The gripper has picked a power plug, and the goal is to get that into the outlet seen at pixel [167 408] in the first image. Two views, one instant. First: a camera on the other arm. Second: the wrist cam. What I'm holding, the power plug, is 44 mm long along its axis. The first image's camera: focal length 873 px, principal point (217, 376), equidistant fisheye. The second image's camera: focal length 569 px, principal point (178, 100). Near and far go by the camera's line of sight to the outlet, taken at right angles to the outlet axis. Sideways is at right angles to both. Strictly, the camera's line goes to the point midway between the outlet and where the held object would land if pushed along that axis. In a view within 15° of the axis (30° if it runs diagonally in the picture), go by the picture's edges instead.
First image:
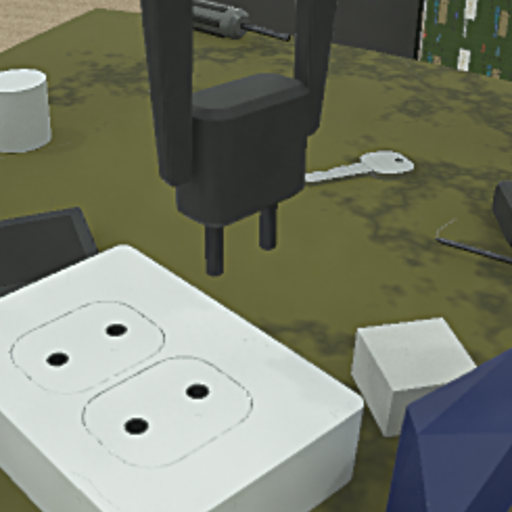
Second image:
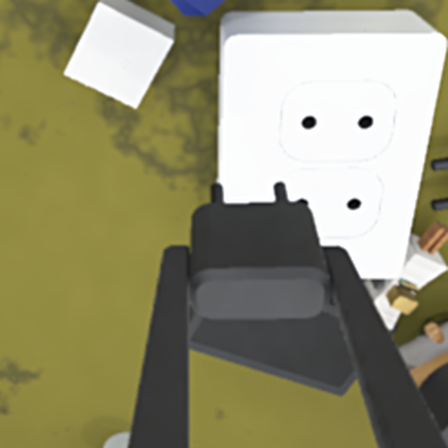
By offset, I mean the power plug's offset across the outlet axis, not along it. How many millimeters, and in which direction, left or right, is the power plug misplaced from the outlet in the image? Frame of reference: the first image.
18.2 mm, right

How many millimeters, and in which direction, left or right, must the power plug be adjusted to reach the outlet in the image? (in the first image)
18.2 mm, left

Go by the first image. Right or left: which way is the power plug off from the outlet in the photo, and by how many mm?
Right, 18.2 mm

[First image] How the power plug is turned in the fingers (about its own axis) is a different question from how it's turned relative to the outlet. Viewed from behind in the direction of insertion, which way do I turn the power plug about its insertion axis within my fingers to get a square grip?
Clockwise

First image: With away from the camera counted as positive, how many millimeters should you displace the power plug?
-28.0 mm

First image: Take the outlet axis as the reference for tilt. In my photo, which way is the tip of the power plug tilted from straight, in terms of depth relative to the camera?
Toward the camera

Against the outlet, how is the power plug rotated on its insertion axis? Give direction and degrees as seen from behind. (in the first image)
Anticlockwise 3.0°
